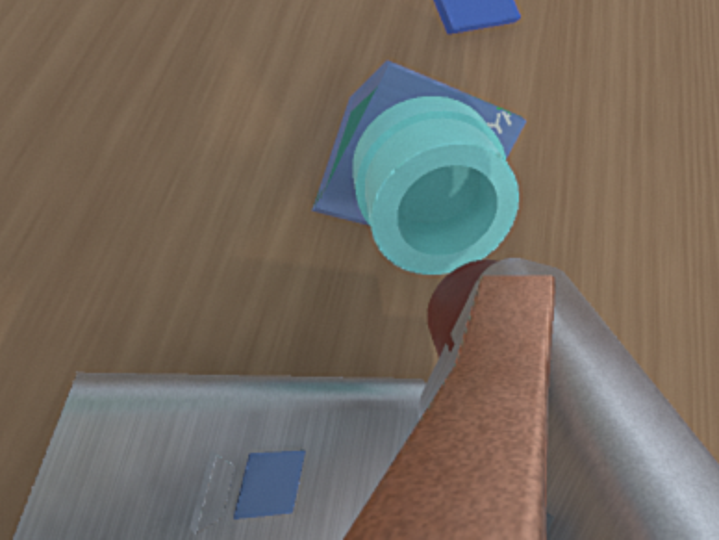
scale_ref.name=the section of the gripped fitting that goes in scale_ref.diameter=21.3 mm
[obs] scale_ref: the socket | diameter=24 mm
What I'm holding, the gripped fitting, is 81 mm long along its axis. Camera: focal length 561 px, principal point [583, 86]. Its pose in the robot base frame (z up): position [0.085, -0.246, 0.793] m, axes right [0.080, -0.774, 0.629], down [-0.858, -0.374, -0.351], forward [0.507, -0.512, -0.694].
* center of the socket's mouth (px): [449, 211]
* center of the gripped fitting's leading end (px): [475, 302]
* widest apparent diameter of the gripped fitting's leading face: 99 px
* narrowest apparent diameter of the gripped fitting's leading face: 75 px
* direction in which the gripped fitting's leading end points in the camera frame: [-0.44, -0.23, 0.87]
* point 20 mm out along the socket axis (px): [470, 258]
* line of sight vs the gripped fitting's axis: 37 deg
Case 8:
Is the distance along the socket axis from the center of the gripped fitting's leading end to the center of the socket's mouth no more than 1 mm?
no
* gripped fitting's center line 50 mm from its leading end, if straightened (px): [567, 526]
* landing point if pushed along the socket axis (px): [454, 251]
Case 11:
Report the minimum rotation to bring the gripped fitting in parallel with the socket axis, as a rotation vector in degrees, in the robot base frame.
[1, -4, 1]
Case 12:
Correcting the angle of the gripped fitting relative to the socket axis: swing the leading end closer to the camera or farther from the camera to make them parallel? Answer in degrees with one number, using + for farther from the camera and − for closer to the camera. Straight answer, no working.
-4
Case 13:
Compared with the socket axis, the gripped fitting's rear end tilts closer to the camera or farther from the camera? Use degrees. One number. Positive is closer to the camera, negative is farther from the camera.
4
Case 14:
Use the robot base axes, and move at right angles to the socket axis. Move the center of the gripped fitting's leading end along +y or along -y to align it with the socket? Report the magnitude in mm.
+y, 6.4 mm
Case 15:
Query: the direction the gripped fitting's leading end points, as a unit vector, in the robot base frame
[0.60, -0.02, -0.80]
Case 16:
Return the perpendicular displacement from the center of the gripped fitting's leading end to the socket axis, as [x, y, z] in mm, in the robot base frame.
[7.2, 6.4, 6.3]
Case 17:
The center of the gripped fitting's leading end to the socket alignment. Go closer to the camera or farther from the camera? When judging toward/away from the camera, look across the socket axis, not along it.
closer
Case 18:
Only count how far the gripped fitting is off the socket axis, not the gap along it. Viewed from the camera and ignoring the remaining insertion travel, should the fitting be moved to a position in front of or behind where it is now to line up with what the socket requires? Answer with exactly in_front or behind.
in_front
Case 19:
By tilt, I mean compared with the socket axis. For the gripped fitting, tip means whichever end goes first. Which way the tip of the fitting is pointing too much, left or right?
It points too much to the left.
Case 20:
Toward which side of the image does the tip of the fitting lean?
Left
